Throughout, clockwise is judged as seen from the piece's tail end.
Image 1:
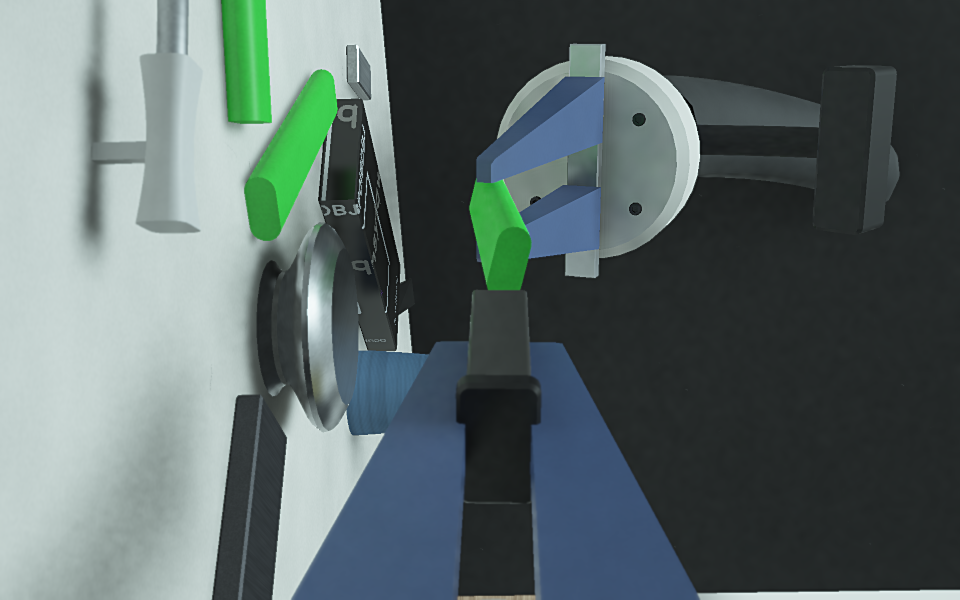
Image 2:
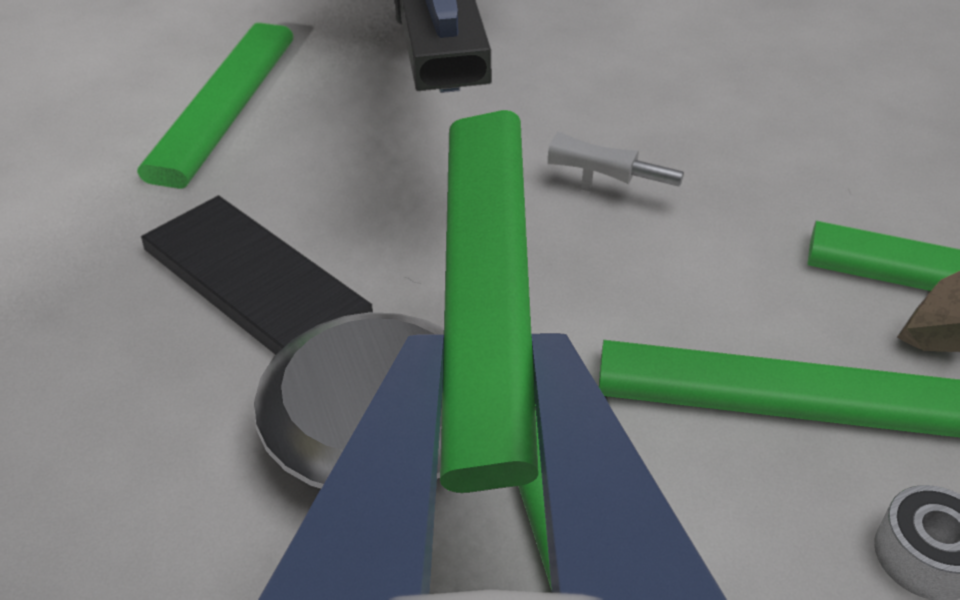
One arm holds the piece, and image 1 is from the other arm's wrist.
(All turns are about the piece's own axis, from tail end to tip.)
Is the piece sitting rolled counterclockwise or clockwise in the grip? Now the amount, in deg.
14° counterclockwise
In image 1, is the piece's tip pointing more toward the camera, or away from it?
Toward
